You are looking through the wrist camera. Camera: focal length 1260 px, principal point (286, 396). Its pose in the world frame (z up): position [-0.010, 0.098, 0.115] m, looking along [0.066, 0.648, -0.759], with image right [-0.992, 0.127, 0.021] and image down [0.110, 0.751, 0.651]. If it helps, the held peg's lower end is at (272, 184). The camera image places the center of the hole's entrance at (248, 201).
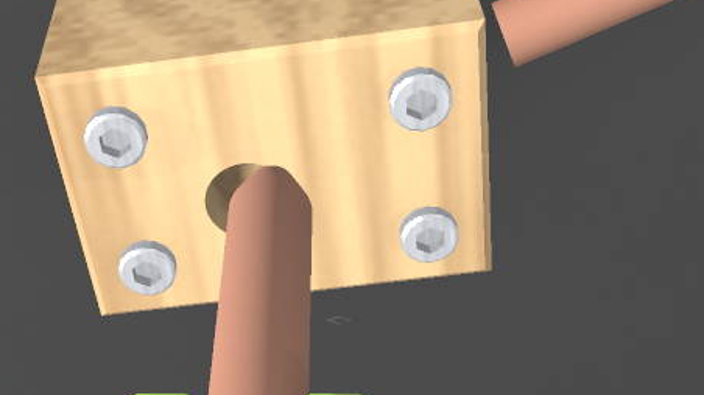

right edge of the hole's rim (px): (292, 201)
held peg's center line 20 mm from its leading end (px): (261, 347)
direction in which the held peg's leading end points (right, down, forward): [0.03, -0.66, 0.75]
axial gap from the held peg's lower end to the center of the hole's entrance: 7 mm
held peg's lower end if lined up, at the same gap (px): (248, 248)
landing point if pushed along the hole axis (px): (271, 139)
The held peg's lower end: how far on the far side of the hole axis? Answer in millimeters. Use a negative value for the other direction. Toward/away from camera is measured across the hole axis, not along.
-6
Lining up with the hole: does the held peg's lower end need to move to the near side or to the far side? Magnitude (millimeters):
far side, 6 mm
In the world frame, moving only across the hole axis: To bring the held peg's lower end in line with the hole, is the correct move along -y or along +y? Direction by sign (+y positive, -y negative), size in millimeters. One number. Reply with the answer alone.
6
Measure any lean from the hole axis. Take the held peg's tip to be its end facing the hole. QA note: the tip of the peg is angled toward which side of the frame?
Right
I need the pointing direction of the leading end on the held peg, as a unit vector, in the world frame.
[-0.05, -0.01, -1.00]
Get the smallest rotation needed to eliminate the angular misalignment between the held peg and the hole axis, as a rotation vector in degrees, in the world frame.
[1, -3, 0]
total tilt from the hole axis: 3 degrees
